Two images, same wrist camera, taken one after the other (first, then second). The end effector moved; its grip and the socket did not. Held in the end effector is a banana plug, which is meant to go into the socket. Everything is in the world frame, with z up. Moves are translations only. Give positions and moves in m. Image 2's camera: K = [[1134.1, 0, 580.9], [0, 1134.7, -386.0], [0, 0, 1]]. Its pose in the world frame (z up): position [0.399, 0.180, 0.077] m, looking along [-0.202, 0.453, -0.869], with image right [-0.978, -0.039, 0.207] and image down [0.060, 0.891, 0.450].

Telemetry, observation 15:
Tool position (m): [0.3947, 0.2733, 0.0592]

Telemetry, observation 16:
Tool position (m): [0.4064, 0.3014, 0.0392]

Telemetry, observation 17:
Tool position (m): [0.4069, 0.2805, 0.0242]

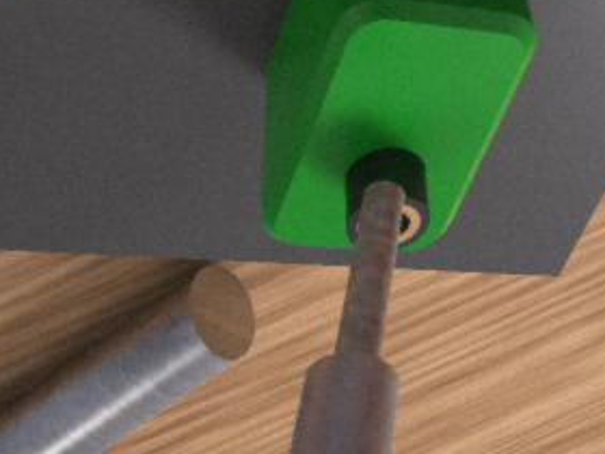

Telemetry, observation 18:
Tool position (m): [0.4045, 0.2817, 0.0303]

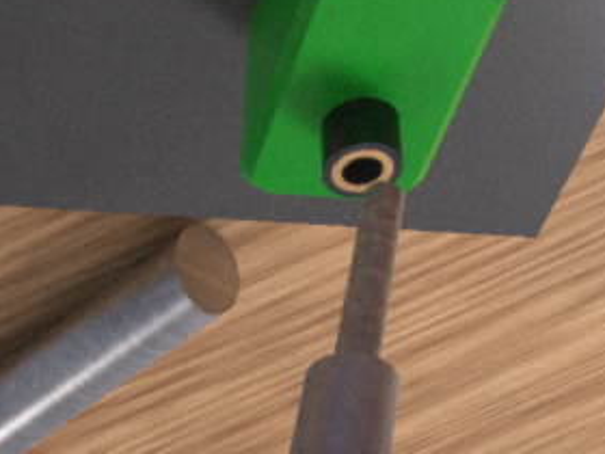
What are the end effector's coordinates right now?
[0.4045, 0.2817, 0.0303]
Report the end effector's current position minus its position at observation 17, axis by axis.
[-0.0024, 0.0012, 0.0061]
